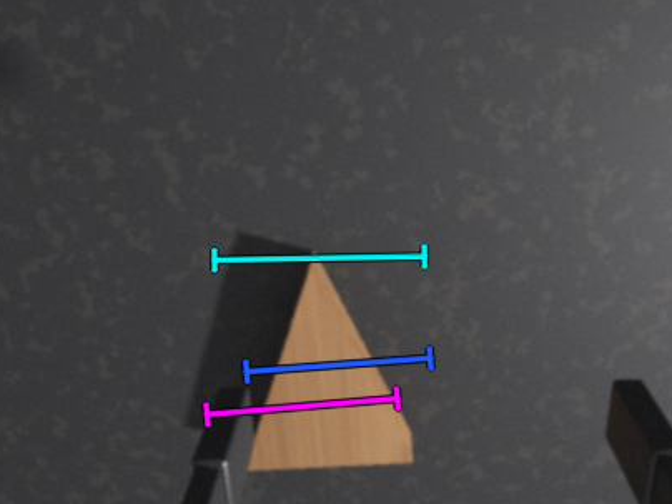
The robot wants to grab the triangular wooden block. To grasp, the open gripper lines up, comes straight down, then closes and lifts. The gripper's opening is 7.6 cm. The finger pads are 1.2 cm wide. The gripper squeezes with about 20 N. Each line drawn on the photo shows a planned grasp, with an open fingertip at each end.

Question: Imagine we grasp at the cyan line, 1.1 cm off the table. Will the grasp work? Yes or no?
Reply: Yes
